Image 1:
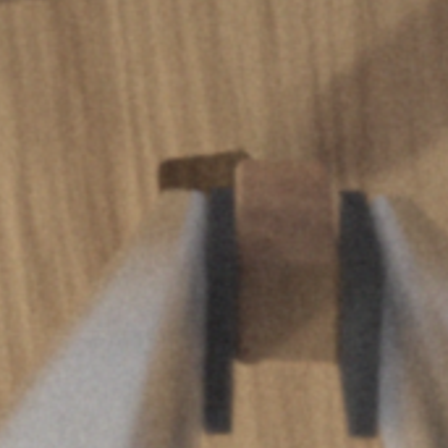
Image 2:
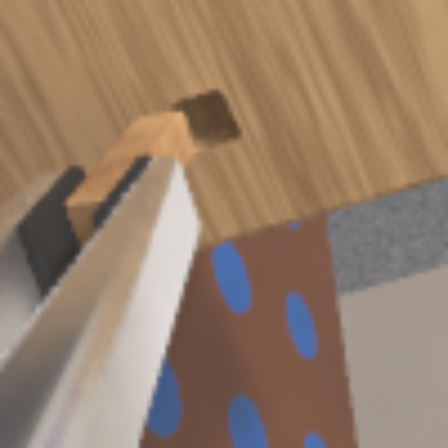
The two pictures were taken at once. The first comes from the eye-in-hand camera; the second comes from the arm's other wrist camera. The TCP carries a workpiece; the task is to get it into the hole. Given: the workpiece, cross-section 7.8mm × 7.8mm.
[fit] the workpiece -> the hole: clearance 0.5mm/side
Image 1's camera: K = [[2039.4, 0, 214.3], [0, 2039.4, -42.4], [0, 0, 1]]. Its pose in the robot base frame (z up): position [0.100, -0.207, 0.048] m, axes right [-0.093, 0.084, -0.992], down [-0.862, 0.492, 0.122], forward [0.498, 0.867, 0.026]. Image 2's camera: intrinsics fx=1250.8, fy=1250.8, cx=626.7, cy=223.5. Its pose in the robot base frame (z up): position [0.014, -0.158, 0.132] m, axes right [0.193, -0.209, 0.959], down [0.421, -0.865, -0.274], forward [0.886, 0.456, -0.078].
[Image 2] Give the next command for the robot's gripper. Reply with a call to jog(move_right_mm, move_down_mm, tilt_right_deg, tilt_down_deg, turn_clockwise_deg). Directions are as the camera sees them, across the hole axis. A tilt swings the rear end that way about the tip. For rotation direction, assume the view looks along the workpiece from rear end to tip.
jog(6.0, -1.6, 0, 0, -8)
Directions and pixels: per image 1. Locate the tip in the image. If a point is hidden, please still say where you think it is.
(280, 201)
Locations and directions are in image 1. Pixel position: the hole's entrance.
(211, 202)
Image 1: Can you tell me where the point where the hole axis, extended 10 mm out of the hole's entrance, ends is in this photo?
(209, 231)
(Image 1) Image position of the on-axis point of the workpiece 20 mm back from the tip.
(285, 265)
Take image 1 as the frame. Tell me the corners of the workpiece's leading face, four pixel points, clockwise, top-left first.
(242, 162), (320, 164), (318, 240), (241, 238)
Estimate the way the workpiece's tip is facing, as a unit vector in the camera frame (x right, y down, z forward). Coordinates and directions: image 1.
[0.02, -0.13, 0.99]
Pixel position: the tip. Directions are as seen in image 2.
(166, 135)
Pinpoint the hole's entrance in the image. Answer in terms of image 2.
(206, 121)
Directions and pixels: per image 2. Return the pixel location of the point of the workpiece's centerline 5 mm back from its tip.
(157, 147)
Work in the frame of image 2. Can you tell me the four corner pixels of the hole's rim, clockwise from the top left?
(168, 104), (220, 88), (243, 138), (192, 153)
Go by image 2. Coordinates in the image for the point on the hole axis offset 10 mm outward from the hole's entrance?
(190, 144)
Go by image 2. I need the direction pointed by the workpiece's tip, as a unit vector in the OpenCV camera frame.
[-0.05, -0.43, 0.90]
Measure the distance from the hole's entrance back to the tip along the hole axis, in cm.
0.19
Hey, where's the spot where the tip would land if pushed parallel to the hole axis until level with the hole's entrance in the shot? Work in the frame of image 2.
(169, 131)
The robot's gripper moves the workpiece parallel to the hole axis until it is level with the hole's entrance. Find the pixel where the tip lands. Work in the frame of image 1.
(280, 196)
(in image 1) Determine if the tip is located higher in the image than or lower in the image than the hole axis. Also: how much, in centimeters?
0.06 cm higher
